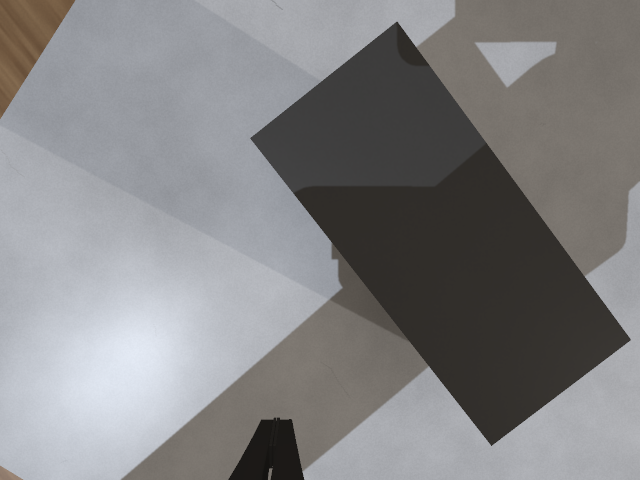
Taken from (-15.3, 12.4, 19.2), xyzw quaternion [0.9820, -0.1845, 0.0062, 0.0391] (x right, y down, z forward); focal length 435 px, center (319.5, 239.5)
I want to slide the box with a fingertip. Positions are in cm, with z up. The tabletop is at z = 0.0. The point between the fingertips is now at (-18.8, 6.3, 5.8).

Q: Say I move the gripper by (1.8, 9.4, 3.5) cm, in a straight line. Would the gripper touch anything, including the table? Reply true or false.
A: false

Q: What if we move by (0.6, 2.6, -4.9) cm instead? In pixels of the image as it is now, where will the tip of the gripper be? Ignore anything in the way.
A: (275, 310)

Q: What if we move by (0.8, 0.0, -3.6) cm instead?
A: (300, 375)
